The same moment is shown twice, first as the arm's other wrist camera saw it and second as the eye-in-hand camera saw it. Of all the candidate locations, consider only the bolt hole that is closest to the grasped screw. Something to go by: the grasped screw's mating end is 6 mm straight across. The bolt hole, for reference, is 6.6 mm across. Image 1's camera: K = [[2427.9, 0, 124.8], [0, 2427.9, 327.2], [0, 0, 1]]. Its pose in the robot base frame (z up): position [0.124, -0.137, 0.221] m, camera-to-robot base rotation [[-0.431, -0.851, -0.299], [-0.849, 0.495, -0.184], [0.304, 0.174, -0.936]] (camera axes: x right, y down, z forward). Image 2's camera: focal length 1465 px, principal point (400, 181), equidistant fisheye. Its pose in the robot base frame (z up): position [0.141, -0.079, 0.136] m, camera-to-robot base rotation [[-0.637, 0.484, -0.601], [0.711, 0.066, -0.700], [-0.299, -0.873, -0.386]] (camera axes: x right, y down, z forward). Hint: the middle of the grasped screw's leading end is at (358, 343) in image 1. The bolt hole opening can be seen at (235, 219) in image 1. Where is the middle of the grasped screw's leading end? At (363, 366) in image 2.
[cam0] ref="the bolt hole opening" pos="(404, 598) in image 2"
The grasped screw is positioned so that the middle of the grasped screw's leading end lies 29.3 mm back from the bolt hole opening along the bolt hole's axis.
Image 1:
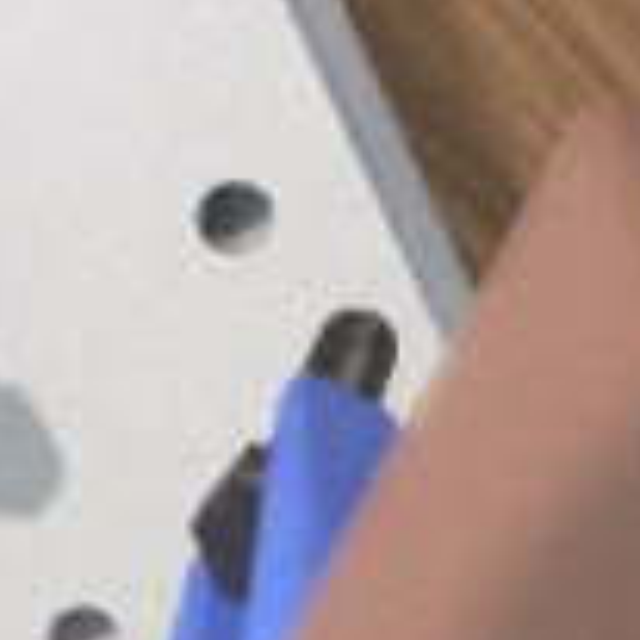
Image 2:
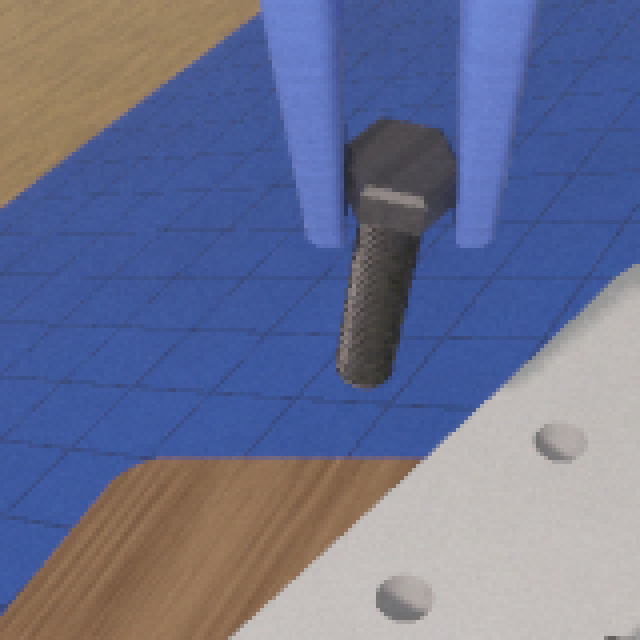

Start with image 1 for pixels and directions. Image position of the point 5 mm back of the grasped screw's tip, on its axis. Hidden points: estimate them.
(347, 371)
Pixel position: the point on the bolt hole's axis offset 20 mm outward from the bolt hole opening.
(234, 301)
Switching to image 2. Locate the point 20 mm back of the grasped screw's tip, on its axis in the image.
(387, 241)
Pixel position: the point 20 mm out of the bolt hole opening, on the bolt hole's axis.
(405, 486)
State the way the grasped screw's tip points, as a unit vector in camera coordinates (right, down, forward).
[-0.13, 0.66, 0.74]
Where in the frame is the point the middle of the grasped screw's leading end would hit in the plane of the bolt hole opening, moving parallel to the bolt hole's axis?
(368, 542)
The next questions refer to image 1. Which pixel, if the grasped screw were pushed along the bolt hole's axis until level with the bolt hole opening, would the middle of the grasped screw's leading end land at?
(344, 215)
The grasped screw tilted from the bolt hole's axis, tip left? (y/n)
no
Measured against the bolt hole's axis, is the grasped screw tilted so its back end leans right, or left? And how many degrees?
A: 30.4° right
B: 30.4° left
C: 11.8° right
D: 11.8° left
D
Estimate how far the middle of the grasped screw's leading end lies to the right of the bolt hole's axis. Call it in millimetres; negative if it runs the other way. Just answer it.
+9
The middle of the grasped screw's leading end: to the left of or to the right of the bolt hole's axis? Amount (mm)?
9 mm right
